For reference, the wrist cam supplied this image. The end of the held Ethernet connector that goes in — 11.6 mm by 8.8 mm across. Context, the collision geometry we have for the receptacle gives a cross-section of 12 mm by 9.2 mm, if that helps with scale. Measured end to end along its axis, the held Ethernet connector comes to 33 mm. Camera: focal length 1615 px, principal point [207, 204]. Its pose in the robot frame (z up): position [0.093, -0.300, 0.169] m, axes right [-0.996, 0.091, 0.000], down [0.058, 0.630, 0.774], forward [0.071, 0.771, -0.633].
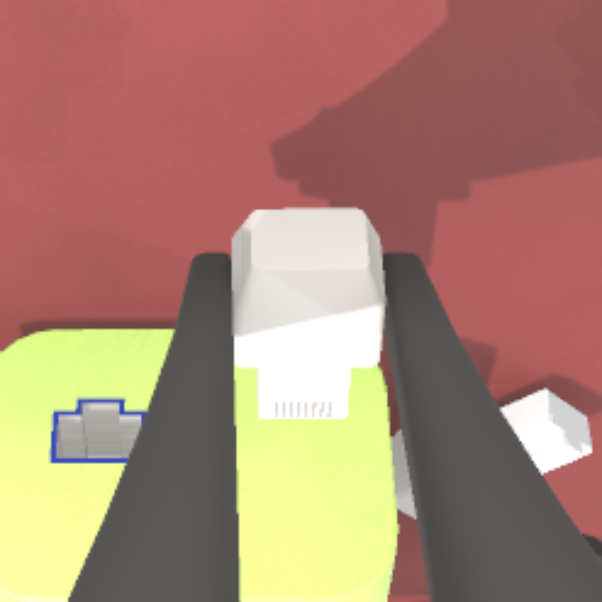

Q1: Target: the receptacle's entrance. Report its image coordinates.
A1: [99, 437]

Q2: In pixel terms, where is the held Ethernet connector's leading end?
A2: [301, 398]

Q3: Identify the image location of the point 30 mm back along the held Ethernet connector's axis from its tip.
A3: [308, 252]

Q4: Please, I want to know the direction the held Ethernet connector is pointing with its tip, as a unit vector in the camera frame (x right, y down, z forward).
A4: [0.02, 0.67, 0.75]

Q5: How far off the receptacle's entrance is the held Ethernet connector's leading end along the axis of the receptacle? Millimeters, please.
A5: 18 mm

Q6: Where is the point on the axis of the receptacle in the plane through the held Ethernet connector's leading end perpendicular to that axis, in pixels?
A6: [91, 368]

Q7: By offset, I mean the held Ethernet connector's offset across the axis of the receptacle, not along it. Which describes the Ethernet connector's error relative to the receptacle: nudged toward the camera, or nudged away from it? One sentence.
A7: It's nudged toward the camera.

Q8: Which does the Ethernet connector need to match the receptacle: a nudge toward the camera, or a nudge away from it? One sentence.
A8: It needs a nudge away from the camera.

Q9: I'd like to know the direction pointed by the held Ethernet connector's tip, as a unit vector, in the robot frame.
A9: [0.08, 1.00, 0.04]

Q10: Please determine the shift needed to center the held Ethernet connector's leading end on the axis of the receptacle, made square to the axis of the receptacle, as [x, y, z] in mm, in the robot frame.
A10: [27.9, -2.5, -4.8]

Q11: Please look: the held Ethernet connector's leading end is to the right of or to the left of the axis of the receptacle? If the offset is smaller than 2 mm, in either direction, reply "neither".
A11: Right

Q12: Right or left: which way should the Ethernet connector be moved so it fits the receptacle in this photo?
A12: left

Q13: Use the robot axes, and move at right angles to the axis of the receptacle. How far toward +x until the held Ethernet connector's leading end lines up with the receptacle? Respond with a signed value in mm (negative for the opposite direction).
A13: 28

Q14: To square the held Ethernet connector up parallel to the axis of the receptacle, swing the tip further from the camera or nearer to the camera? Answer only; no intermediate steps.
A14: Further
